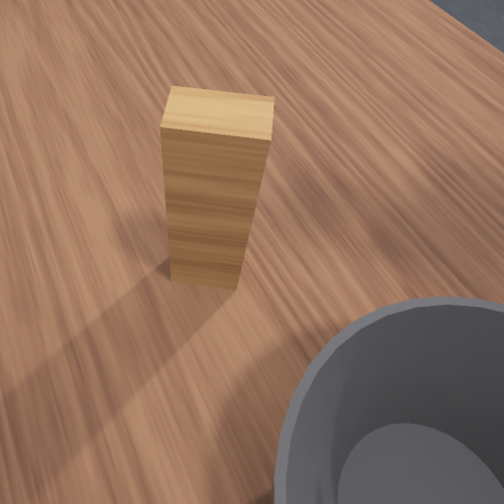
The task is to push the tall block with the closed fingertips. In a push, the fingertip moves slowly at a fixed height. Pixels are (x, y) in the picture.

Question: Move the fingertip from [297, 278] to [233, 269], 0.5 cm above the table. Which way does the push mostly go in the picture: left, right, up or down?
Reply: left

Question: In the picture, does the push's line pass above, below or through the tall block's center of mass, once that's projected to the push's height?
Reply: Through it

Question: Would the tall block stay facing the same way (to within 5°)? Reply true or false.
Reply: true
